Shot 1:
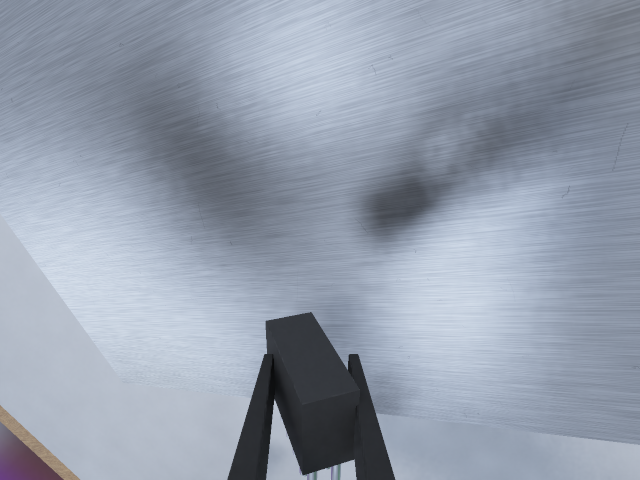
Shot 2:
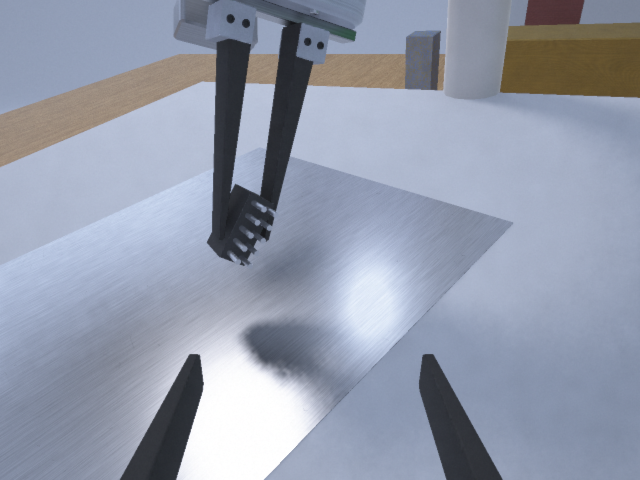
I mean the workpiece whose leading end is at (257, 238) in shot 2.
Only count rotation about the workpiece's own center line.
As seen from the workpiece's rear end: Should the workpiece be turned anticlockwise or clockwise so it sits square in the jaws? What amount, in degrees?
clockwise, 19 degrees
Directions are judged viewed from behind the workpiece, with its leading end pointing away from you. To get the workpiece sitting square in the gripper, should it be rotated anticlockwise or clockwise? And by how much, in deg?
clockwise, 19 degrees
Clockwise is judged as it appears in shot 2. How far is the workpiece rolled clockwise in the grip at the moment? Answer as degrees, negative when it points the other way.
19
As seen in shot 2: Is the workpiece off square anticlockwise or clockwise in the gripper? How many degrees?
clockwise, 19 degrees
